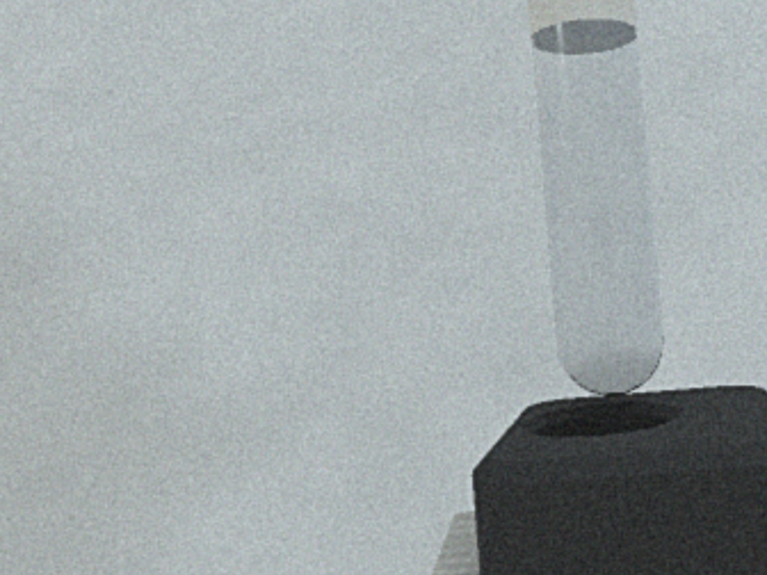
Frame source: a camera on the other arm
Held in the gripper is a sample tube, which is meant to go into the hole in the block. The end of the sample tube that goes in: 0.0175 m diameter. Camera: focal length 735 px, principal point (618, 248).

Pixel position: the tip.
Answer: (614, 393)
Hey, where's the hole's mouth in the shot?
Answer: (601, 417)
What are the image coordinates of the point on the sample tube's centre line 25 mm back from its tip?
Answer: (601, 238)
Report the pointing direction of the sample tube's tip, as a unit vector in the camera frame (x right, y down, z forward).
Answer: [0.09, 1.00, -0.03]
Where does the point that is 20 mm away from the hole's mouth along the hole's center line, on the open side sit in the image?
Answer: (589, 282)
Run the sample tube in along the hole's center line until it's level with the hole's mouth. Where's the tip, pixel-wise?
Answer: (615, 405)
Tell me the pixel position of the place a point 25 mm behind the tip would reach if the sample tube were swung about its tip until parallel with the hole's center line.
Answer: (601, 238)
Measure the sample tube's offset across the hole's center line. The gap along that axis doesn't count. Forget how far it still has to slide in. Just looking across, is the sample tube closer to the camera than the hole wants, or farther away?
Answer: farther away
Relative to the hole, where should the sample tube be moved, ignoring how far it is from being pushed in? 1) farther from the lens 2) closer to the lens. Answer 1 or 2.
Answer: 2
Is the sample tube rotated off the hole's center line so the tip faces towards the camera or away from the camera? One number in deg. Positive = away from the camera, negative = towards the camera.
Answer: 0
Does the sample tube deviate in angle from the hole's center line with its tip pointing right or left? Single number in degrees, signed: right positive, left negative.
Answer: 0
